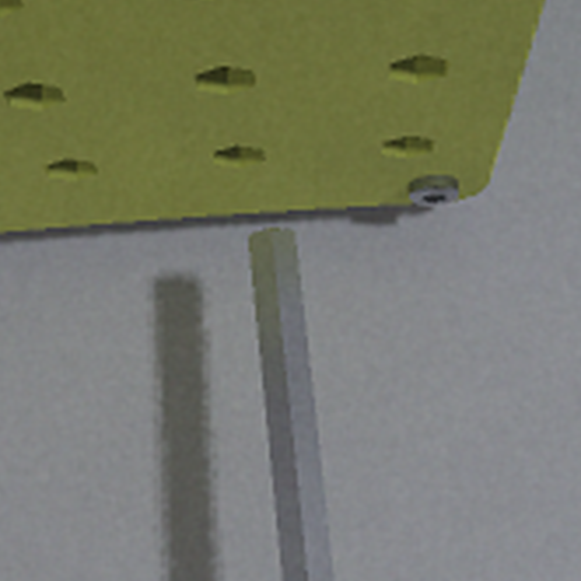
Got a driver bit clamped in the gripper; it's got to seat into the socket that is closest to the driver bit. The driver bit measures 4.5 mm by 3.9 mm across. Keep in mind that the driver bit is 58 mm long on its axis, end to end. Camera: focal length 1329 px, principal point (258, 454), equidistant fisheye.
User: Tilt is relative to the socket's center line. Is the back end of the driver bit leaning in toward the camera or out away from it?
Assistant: toward
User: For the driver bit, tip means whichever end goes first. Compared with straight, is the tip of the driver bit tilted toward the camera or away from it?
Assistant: The tip is tilted 5° away from the camera.
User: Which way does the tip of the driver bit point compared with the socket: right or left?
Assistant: Left
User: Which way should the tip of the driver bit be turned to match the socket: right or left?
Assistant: Right
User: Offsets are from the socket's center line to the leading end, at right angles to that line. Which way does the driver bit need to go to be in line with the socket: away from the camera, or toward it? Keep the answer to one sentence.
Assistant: It needs to go away from the camera.
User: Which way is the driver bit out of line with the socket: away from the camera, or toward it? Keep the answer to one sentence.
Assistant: It is out of line toward the camera.
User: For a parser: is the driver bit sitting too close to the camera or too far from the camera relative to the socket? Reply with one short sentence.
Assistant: It is too close to the camera.
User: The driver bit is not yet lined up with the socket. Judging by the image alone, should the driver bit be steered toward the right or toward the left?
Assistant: Toward the left
